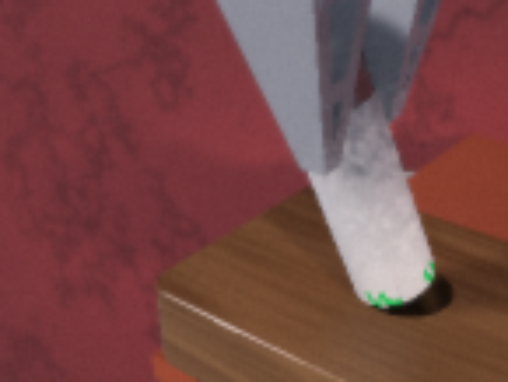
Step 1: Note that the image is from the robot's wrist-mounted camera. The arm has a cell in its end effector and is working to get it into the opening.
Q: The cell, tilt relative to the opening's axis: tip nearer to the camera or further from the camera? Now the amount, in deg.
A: 7° further
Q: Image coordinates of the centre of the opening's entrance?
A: (406, 289)
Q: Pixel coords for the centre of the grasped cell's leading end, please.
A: (395, 279)
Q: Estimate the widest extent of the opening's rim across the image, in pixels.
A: 95
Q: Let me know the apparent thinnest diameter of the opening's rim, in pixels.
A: 53
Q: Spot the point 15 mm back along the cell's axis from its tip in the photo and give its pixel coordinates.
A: (370, 210)
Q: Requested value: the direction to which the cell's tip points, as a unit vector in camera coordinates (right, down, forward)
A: [0.30, 0.83, 0.47]
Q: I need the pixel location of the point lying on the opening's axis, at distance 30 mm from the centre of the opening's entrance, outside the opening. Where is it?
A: (420, 131)
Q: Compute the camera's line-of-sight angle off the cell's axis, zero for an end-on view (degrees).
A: 53
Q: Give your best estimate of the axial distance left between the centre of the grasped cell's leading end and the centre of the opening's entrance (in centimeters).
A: 0.29
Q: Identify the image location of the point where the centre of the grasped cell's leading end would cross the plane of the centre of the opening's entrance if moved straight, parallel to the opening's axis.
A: (394, 293)
